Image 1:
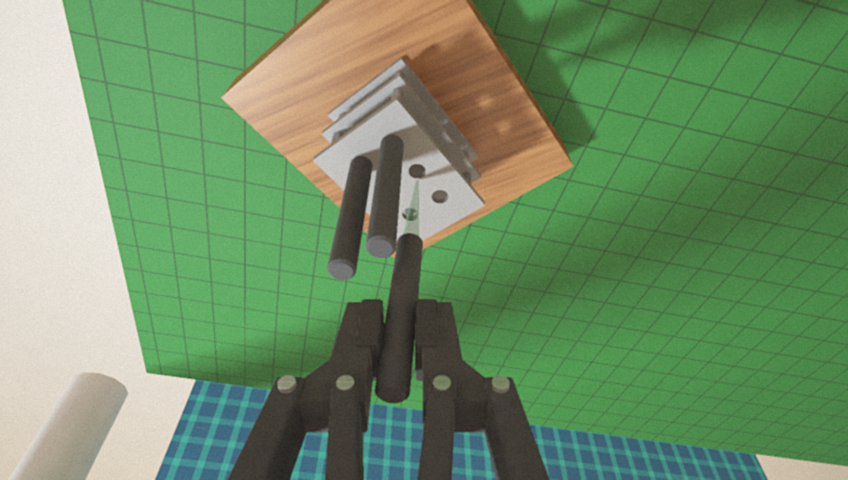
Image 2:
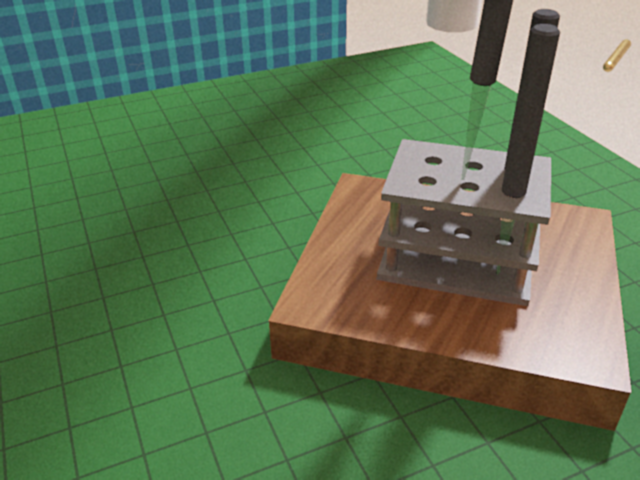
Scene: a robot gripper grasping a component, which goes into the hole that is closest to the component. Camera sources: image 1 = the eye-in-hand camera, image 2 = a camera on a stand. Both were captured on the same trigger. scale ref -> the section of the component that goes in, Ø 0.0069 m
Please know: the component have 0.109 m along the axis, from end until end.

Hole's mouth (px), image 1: (417, 171)
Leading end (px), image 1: (417, 181)
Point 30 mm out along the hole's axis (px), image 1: (415, 213)
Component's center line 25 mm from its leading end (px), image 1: (413, 214)
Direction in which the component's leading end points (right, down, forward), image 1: [0.05, -0.63, 0.77]
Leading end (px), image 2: (462, 179)
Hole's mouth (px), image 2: (469, 186)
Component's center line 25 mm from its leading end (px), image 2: (473, 123)
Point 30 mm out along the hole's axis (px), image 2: (479, 120)
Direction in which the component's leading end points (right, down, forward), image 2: [-0.04, 0.80, 0.59]
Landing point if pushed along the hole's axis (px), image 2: (462, 182)
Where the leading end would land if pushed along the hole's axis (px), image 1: (417, 179)

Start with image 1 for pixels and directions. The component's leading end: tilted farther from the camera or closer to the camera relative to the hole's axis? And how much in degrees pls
1.4° farther

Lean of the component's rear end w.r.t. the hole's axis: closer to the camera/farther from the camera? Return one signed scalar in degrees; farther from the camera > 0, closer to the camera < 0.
-1.4

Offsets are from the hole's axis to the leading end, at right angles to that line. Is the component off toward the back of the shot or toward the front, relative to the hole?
Toward the back

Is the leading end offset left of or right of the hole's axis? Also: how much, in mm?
0.3 mm right

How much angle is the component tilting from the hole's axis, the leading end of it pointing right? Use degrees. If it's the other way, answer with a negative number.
2.7

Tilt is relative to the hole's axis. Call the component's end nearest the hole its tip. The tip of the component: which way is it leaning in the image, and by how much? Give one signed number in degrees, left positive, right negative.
-2.7°

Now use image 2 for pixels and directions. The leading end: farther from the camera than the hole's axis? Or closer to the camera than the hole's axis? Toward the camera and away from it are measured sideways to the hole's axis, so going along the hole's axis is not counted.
Farther

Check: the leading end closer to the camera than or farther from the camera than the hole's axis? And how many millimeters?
2.4 mm farther
